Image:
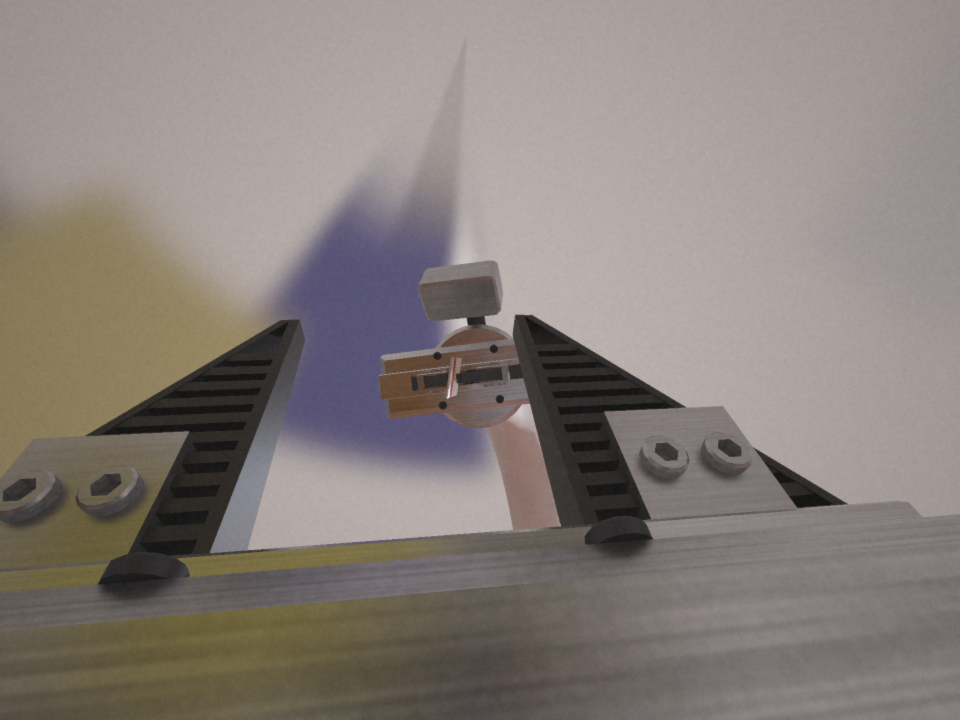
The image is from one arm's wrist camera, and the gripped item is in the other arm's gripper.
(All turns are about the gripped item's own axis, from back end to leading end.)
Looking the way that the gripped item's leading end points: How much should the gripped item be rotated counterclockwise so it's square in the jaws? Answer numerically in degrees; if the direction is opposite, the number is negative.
-14
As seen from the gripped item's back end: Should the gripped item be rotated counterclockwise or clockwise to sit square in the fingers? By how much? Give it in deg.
clockwise, 14 degrees
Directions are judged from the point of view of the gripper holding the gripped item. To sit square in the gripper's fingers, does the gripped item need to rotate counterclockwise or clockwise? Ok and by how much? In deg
clockwise, 14 degrees
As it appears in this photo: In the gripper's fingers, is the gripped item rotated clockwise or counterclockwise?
clockwise
